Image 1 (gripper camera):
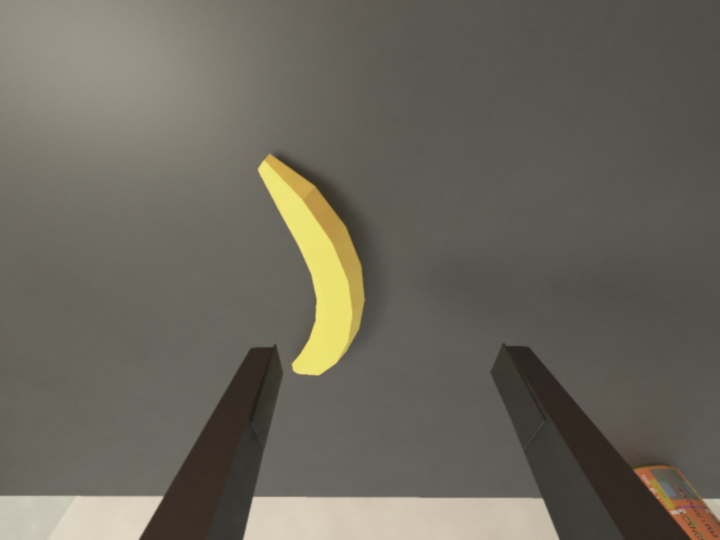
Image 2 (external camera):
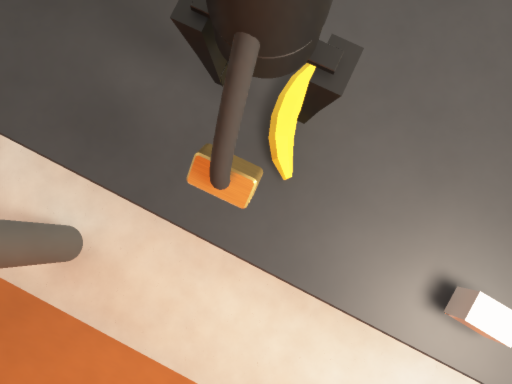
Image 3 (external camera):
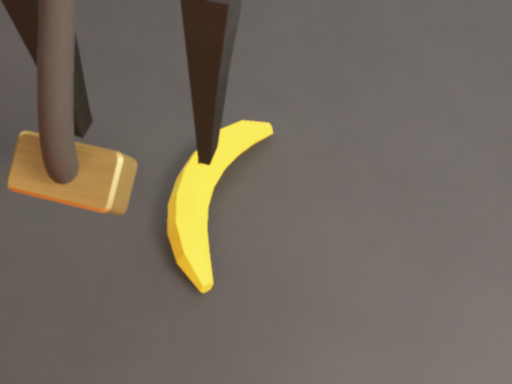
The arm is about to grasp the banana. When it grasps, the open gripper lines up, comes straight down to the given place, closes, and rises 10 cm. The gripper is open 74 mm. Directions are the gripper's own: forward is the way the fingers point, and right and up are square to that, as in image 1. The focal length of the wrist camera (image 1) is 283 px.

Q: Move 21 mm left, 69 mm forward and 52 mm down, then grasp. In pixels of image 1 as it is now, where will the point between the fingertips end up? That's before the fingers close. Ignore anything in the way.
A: (341, 322)

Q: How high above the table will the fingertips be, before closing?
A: 6 mm

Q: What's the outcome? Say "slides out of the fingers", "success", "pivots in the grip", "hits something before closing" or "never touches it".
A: success

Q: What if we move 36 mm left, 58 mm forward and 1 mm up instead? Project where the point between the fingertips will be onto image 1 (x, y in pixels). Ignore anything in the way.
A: (308, 263)

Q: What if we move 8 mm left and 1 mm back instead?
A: (364, 360)

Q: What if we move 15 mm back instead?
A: (392, 399)
